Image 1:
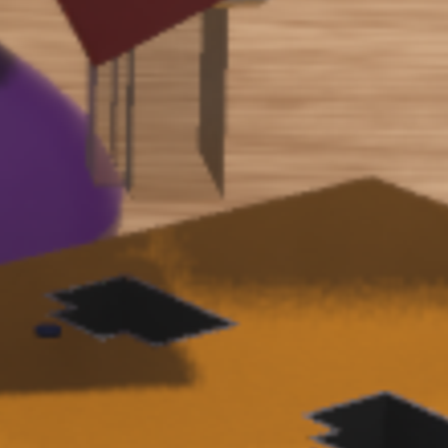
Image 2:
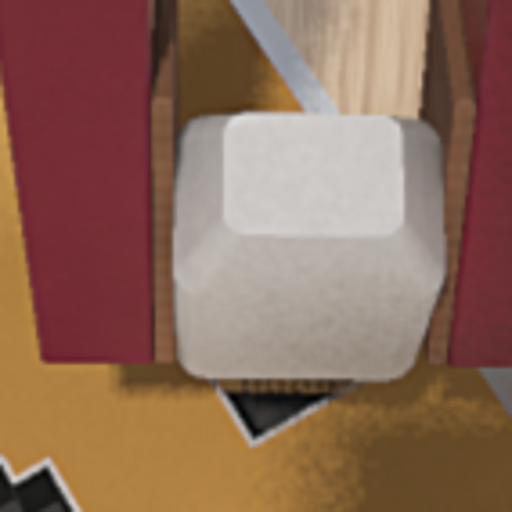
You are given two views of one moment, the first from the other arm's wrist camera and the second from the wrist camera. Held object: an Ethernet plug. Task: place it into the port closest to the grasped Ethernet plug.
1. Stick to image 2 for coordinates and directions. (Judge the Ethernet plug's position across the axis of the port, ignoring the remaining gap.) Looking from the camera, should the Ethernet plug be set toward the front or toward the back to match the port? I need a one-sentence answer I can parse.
It should be set toward the back.

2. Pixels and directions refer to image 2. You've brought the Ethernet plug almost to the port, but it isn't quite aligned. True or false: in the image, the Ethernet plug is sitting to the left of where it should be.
True

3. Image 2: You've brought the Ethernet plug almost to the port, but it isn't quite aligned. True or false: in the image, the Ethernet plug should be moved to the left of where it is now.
False

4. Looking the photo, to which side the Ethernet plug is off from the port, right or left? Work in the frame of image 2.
Left

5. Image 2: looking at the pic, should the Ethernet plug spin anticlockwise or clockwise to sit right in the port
anticlockwise
